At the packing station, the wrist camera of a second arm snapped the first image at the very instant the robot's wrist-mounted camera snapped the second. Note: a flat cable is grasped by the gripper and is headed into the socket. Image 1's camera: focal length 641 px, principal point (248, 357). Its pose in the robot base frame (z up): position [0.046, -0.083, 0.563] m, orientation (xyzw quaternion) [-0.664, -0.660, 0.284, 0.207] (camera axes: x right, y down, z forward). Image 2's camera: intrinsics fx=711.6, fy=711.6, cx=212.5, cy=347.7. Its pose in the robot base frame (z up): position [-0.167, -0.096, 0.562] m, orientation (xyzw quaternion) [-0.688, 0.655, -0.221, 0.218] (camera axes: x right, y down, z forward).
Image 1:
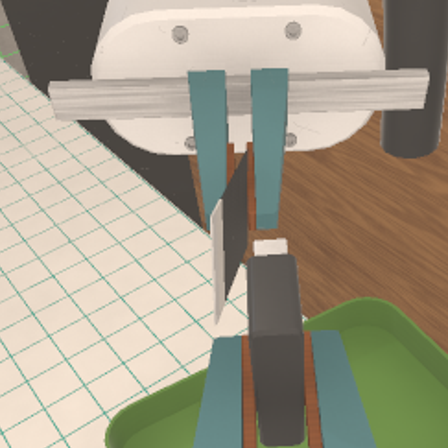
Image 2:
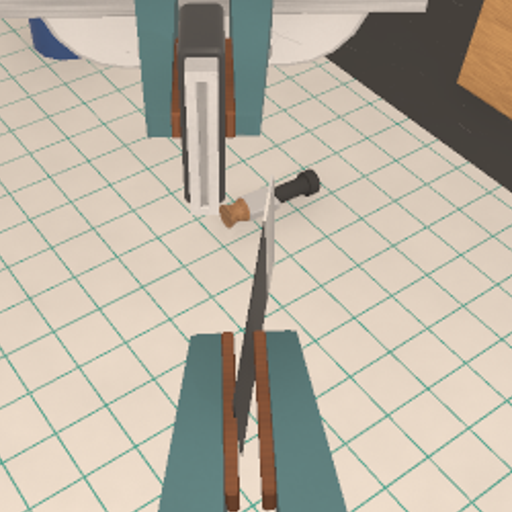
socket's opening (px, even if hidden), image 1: (273, 301)
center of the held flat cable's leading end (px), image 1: (213, 274)
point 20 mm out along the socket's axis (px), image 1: (269, 237)
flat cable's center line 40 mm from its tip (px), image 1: (245, 203)
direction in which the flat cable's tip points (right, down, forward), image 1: [-0.18, 0.60, -0.78]
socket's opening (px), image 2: (203, 150)
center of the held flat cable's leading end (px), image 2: (272, 220)
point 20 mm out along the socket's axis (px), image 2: (203, 215)
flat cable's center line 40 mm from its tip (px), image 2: (241, 413)
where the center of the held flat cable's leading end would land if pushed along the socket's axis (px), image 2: (268, 172)
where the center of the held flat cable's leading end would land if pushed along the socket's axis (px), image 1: (212, 324)
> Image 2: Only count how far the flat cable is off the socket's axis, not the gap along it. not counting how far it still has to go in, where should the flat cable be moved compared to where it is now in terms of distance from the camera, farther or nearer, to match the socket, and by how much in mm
nearer, 6.3 mm
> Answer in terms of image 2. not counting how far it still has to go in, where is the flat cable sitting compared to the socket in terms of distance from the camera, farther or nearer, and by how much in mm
farther, 6.3 mm
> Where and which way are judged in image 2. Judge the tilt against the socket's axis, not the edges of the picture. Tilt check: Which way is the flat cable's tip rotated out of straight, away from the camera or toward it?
The tip is rotated 15° toward the camera.
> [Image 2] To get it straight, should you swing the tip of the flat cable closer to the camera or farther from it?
farther
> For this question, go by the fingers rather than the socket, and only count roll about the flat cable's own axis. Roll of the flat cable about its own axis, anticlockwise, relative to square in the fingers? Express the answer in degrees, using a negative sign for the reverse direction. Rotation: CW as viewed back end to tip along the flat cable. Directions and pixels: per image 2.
+1
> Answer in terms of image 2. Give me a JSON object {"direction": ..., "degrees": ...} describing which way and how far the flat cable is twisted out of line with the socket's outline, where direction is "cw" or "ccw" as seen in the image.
{"direction": "ccw", "degrees": 3}
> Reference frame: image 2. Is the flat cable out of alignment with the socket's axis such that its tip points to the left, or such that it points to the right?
right
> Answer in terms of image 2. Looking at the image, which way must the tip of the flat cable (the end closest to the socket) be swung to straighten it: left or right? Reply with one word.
left
